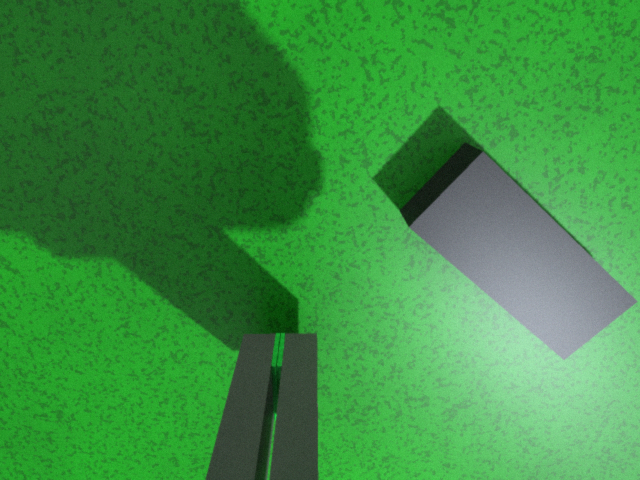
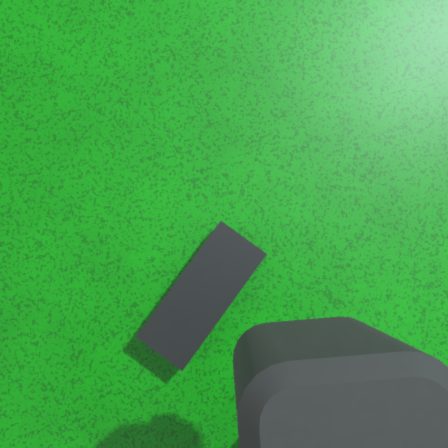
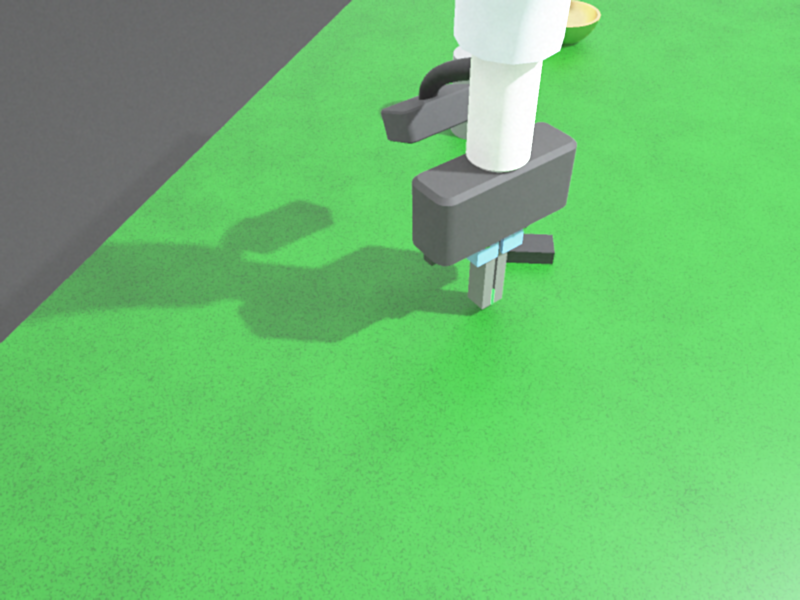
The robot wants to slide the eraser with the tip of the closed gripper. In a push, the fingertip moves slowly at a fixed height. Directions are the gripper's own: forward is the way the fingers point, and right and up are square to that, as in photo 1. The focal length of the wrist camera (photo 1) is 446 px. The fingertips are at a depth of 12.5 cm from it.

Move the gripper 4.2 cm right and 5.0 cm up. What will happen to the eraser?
It slides, and turns clockwise by about 35° (seen from above).
